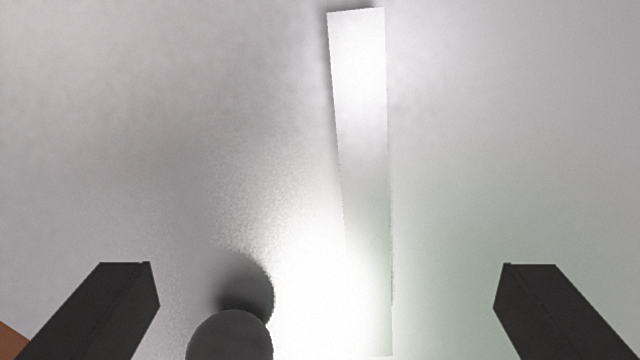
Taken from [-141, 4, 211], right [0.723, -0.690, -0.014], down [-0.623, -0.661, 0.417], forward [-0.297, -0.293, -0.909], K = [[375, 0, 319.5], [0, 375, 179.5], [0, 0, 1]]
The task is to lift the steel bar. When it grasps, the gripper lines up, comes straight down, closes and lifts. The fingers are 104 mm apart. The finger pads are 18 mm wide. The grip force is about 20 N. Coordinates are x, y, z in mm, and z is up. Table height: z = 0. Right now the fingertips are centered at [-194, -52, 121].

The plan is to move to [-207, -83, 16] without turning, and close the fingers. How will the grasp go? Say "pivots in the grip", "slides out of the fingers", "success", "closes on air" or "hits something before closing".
success
